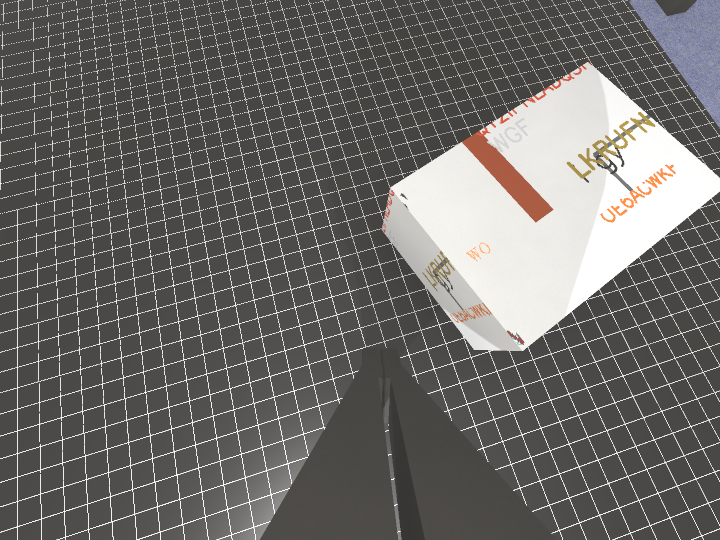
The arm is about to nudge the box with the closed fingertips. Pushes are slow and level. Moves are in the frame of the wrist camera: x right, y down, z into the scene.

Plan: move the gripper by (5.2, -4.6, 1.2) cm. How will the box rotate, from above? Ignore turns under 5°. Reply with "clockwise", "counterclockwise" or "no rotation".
no rotation
